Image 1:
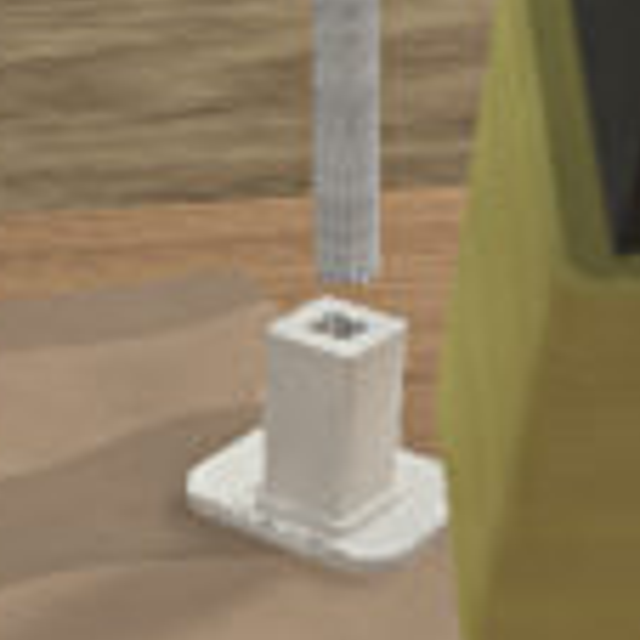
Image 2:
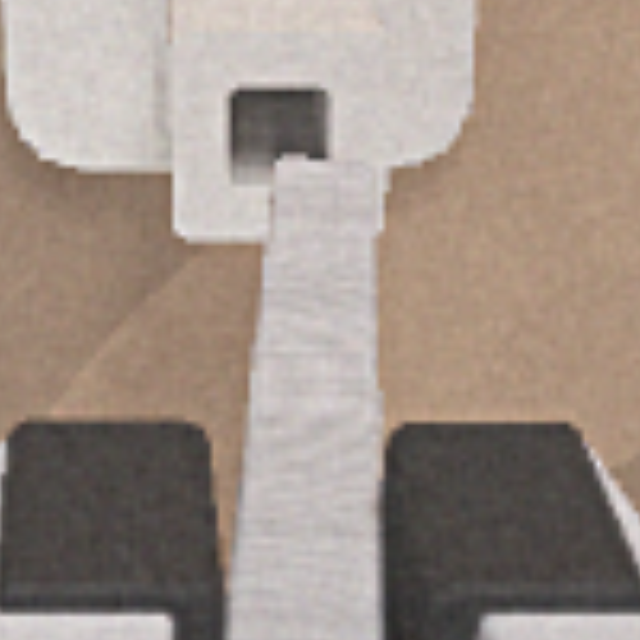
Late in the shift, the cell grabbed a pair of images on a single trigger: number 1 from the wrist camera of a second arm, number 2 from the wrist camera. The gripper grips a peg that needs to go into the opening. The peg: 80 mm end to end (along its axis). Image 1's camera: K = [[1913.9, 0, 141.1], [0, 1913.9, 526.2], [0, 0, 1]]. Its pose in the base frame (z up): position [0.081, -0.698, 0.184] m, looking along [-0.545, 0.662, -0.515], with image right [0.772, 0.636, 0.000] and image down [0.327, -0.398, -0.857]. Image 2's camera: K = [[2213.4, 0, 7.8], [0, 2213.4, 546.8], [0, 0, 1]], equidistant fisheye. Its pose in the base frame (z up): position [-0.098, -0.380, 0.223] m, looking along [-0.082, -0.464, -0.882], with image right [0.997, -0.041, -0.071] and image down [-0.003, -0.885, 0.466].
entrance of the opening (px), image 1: [337, 326]
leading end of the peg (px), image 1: [347, 277]
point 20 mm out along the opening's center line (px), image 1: [343, 220]
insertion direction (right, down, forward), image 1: [0.00, 0.86, 0.52]
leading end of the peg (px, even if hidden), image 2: [322, 204]
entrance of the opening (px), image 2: [279, 137]
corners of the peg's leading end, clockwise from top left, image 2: [279, 161], [368, 164], [364, 248], [277, 244]
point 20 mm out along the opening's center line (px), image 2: [290, 212]
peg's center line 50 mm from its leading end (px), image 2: [310, 468]
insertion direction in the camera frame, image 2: [0.07, -0.47, 0.88]
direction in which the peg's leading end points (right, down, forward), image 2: [0.14, -0.46, 0.87]
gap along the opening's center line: 11.0 mm
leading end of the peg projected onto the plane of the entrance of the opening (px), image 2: [314, 163]
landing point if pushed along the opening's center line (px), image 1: [343, 335]
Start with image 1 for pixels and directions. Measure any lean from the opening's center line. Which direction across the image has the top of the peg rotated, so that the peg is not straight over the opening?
Left
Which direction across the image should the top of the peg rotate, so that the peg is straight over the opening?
Right
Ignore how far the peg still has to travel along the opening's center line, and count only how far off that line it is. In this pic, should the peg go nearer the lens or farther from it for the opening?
Farther
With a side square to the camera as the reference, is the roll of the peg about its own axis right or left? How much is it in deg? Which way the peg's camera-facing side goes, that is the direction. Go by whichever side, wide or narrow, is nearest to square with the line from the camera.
Unclear from this view: probably between 49° left and 7° right. I'd look again from closer, or from another side.
